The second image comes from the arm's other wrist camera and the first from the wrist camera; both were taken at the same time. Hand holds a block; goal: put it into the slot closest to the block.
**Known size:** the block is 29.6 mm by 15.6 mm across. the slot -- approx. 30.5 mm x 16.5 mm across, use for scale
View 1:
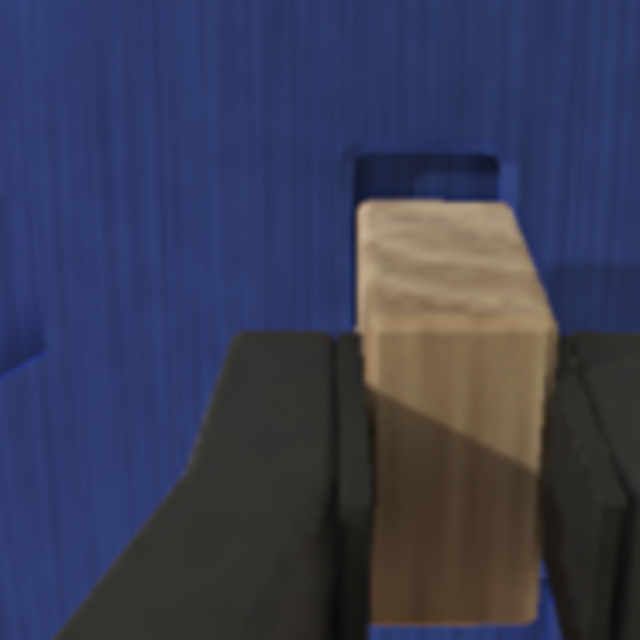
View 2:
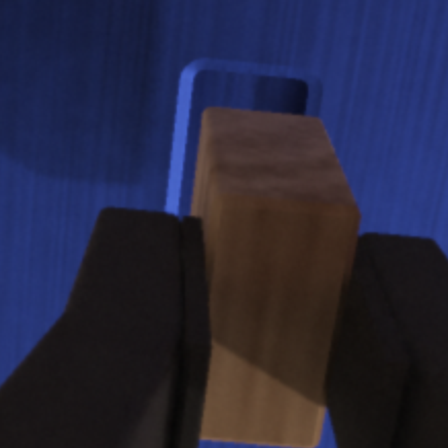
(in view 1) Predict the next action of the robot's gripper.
It's lined up and straight, so slide it straight in.

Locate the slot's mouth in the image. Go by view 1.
(425, 284)

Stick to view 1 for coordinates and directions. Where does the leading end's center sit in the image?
(431, 334)

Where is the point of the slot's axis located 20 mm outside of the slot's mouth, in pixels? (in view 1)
(437, 352)

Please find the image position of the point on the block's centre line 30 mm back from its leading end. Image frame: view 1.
(453, 463)

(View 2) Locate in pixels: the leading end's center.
(248, 216)

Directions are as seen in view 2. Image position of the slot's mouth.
(238, 178)

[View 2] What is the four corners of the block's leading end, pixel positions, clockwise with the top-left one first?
(210, 111), (314, 122), (283, 313), (186, 304)

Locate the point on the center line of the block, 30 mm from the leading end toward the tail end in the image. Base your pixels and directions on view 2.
(266, 315)

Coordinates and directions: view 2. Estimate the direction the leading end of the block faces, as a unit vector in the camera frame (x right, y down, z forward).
[0.00, -0.41, 0.91]

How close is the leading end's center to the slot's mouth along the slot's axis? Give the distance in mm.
15 mm

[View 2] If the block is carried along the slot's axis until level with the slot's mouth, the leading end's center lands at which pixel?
(241, 178)

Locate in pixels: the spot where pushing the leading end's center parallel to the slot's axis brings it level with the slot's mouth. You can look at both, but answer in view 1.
(422, 284)

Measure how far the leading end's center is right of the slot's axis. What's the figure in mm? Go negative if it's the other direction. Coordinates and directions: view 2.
0

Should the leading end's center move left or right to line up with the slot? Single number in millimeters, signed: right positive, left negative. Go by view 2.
0
